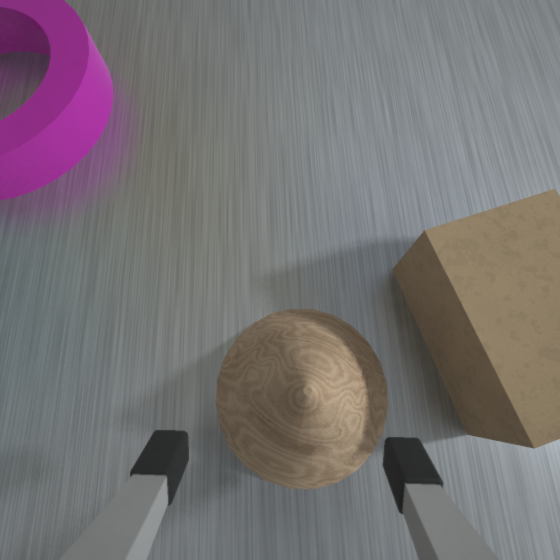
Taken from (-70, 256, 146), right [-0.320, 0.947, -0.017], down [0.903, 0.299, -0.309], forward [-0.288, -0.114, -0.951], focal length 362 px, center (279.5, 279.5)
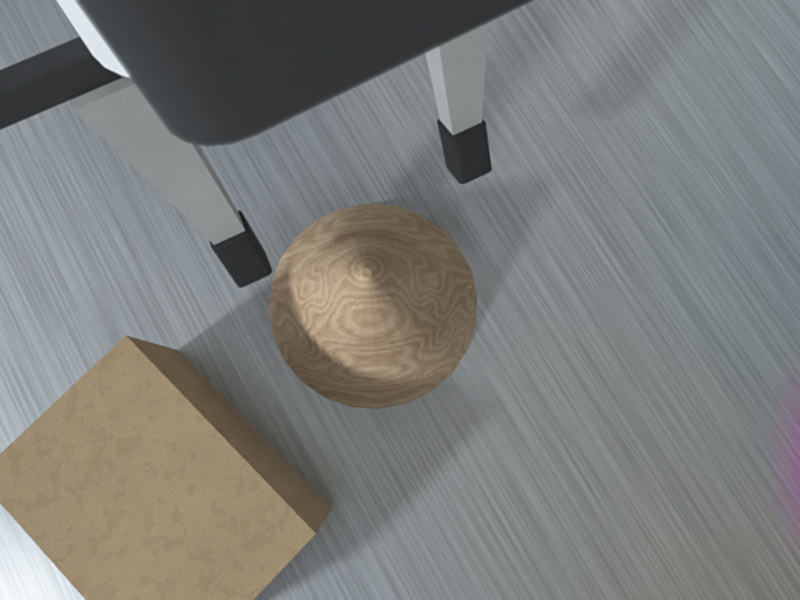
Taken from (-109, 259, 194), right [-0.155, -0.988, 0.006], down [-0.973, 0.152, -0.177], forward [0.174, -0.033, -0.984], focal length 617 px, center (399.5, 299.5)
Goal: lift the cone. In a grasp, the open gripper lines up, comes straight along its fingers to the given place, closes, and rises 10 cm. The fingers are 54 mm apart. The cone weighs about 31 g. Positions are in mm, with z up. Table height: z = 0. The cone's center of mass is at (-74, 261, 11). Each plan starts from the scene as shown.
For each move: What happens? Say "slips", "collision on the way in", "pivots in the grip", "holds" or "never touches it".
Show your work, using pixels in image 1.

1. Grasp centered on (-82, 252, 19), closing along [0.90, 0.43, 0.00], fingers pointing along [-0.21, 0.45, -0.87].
Open fingertips: (276, 284) and (295, 443)
Their height above the table: 19 mm
Way in: a finger hits the cone at (281, 445).
Answer: collision on the way in

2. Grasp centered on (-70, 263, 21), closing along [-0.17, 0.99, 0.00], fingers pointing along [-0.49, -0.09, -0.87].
Open fingertips: (224, 394) and (389, 421)
Their height above the table: 21 mm
Way in: clear.
The fingers overlap it by 13 mm from their tips.
They meet a corner or a slope.
That's too steep for friction to hold.
Answer: slips
